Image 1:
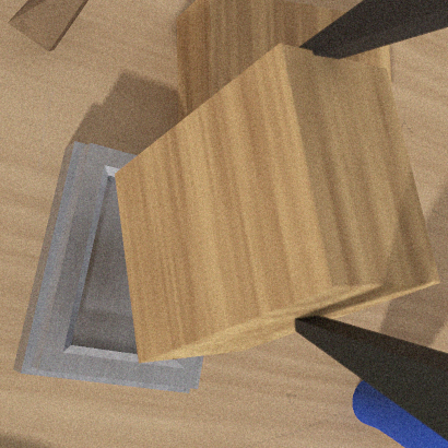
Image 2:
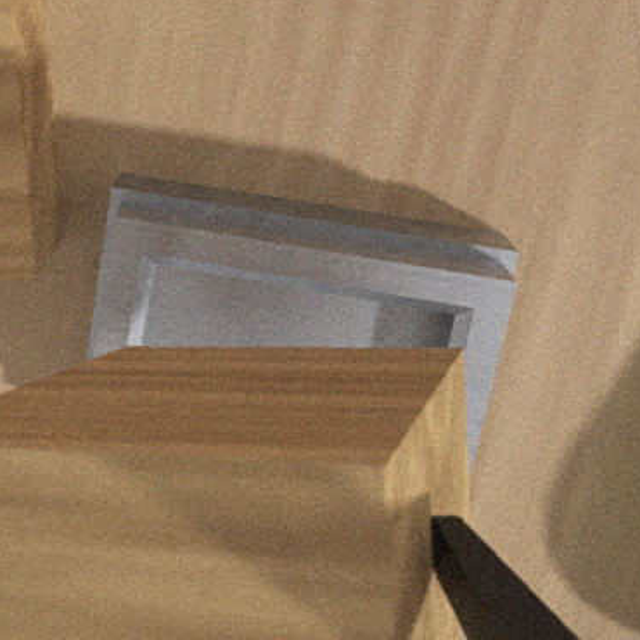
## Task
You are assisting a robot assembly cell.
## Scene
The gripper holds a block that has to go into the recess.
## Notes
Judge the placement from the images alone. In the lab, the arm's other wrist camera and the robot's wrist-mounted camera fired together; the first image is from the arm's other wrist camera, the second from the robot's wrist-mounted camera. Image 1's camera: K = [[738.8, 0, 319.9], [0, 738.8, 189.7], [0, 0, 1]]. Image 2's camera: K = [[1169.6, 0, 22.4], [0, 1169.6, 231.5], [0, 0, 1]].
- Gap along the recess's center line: 26 mm
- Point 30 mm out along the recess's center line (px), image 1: (184, 263)
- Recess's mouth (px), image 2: (285, 380)
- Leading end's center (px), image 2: (289, 451)
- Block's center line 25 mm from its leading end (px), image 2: (239, 499)
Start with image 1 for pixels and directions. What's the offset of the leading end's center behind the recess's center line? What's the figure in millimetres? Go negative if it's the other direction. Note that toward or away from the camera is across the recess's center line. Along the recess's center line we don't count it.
0
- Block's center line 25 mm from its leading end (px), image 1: (238, 231)
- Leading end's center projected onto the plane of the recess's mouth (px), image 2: (285, 380)
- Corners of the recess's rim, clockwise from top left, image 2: (152, 266), (457, 318), (417, 493), (125, 437)
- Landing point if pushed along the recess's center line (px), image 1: (145, 268)
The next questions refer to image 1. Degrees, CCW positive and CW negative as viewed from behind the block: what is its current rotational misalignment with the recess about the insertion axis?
14°
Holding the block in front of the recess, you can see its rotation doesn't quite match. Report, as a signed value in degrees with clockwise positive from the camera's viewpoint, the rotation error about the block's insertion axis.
-14 degrees
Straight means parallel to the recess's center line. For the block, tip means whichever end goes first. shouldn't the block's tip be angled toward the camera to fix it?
no
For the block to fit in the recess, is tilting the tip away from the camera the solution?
Yes
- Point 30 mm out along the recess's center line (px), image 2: (290, 464)
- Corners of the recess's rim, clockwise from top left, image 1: (110, 174), (208, 199), (179, 360), (72, 345)
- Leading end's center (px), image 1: (178, 264)
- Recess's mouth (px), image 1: (144, 268)
